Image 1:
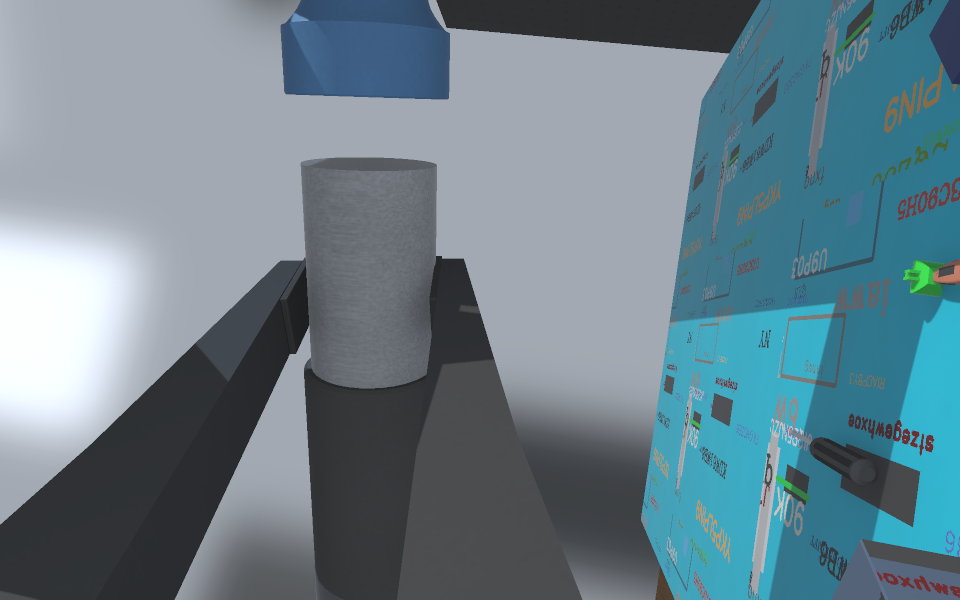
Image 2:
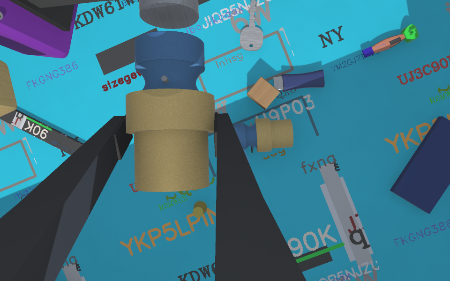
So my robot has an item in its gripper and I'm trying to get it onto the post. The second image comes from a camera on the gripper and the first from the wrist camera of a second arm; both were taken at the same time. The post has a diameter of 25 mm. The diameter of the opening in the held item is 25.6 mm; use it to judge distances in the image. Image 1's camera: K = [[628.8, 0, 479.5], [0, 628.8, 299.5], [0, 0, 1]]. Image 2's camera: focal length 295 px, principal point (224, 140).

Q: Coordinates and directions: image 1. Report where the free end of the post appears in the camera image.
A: (370, 163)

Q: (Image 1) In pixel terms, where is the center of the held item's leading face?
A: (368, 97)

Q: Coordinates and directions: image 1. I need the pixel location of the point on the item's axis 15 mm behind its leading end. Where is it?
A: (366, 6)

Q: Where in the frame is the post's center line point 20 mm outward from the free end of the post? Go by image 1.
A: (367, 48)

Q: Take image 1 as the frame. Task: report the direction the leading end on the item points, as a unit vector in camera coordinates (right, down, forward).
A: [-0.03, 0.95, 0.30]

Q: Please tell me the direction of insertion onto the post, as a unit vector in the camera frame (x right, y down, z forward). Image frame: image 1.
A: [-0.03, 0.95, 0.30]

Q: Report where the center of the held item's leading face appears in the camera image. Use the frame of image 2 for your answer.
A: (170, 44)

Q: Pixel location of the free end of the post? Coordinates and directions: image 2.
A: (169, 17)

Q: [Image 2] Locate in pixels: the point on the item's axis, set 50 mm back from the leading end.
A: (172, 160)

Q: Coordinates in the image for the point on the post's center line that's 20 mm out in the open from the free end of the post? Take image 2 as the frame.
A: (170, 63)

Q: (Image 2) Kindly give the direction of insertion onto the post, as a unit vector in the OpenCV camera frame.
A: [-0.02, -1.00, 0.03]

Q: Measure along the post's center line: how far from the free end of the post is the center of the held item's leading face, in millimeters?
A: 11.8 mm

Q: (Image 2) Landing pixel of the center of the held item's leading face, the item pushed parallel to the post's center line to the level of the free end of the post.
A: (169, 17)

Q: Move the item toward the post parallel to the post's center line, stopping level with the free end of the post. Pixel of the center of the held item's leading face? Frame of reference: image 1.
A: (370, 163)

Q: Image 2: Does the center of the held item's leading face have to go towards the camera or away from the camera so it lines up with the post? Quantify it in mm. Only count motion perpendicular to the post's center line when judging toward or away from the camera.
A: 0.0 mm
